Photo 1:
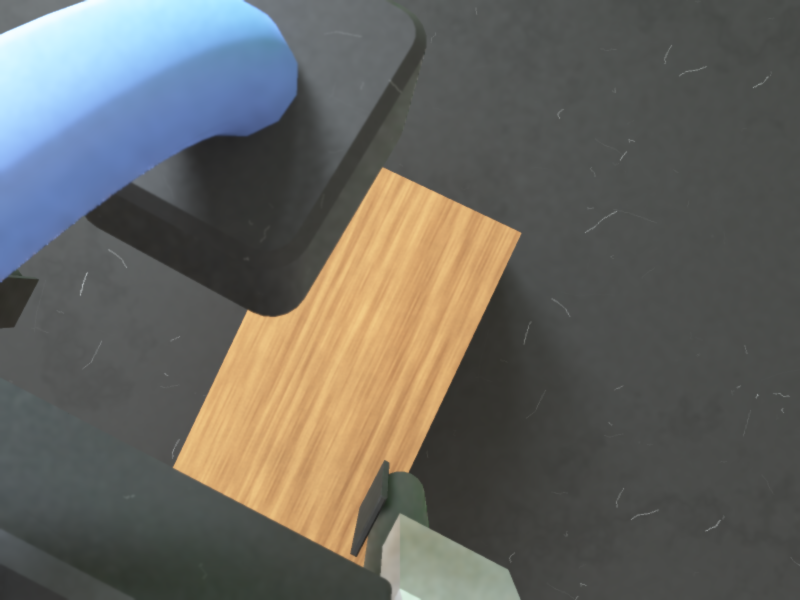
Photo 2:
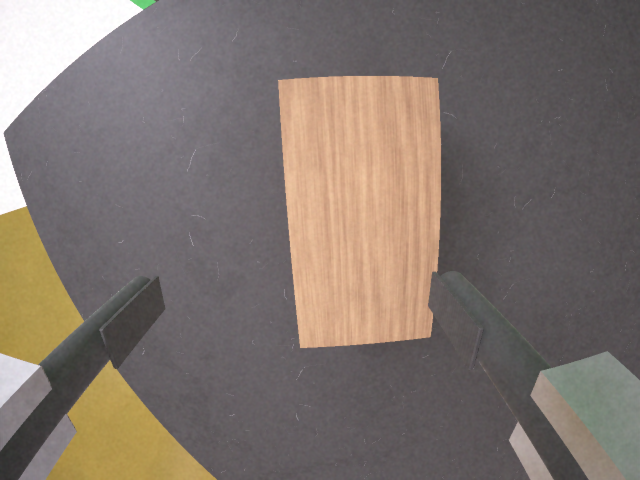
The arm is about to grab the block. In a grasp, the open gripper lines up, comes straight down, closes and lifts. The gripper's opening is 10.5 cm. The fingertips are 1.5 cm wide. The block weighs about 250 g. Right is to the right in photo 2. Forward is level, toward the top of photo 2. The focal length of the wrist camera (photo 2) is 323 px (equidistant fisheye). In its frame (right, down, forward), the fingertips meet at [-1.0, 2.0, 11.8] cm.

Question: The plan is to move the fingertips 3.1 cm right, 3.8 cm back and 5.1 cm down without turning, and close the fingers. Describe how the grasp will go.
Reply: It's held firmly, and lifts cleanly.
